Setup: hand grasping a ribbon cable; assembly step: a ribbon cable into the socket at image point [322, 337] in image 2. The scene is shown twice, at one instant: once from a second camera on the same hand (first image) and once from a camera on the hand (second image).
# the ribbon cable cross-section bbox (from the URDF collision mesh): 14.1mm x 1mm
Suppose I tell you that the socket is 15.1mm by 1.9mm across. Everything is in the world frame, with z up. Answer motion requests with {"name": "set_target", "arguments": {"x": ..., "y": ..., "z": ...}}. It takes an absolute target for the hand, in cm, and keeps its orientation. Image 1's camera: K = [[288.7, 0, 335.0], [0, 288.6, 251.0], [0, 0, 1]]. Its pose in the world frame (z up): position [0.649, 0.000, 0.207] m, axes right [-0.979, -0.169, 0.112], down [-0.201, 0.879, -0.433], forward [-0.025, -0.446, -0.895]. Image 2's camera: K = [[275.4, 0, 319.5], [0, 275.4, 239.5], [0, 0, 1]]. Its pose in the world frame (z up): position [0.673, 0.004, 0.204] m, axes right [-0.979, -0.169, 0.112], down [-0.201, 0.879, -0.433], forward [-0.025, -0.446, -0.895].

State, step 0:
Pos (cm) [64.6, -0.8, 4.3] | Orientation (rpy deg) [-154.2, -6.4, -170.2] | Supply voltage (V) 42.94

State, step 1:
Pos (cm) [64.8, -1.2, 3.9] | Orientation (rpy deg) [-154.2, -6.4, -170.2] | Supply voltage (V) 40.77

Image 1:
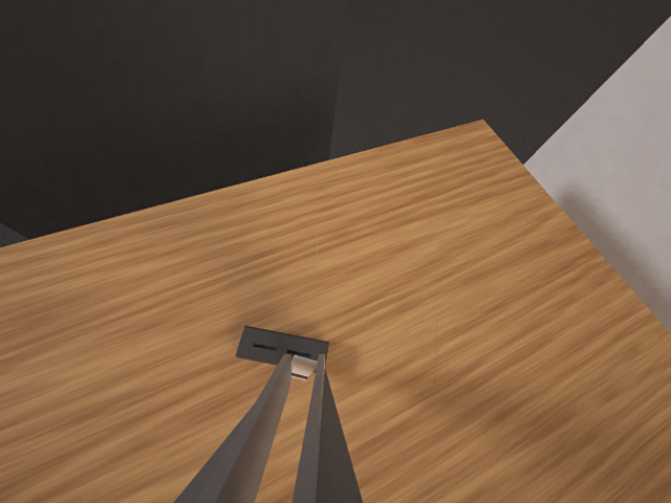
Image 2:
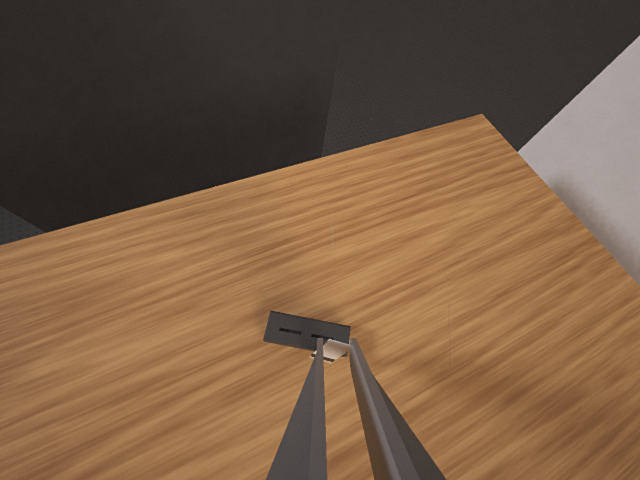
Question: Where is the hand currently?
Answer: [64.8, -1.2, 3.9]

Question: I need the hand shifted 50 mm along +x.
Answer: {"name": "set_target", "arguments": {"x": 69.8, "y": -1.2, "z": 3.9}}

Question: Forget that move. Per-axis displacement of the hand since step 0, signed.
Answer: [0.2, -0.4, -0.4]

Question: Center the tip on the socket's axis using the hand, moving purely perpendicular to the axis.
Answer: {"name": "set_target", "arguments": {"x": 64.8, "y": -2.6, "z": 3.9}}
